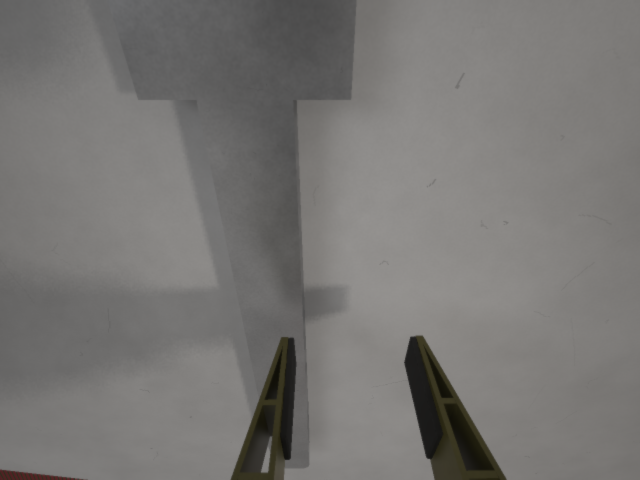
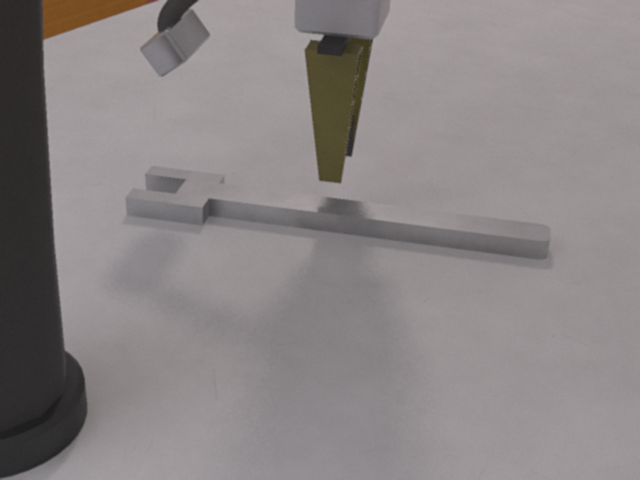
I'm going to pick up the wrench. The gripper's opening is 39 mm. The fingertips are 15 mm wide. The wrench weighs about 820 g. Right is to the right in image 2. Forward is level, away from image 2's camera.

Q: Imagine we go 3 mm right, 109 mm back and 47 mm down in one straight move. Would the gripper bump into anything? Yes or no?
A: Yes
